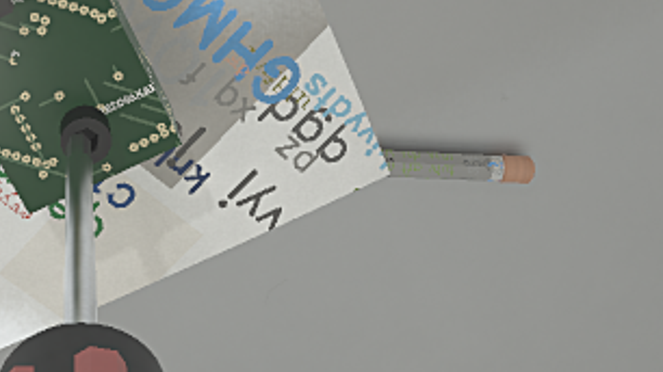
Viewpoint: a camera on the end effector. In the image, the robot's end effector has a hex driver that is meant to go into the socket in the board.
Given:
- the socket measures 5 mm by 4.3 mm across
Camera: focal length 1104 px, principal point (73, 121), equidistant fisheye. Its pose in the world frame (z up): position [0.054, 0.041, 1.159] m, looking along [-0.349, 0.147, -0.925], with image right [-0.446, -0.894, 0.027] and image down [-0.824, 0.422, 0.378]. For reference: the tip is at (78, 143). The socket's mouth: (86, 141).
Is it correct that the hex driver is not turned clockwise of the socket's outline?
No
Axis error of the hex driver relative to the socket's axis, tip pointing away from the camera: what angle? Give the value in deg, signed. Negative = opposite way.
+1.2
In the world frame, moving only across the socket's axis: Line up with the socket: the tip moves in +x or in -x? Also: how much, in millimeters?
-x, 0.7 mm
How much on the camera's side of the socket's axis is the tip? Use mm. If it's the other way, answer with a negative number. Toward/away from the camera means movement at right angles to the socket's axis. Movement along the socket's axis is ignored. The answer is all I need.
+0.1
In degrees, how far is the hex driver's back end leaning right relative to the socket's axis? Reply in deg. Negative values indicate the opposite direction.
-1.4
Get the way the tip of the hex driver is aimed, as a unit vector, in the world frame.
[-0.03, -0.02, -1.00]
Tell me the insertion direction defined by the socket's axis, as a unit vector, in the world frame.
[0.00, 0.00, -1.00]
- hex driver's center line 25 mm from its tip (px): (79, 199)
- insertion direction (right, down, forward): [-0.03, -0.38, 0.93]
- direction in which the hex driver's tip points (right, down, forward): [0.00, -0.36, 0.93]
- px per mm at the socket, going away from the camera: 4.8
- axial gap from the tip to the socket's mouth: 0.6 mm
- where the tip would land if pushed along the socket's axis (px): (78, 141)
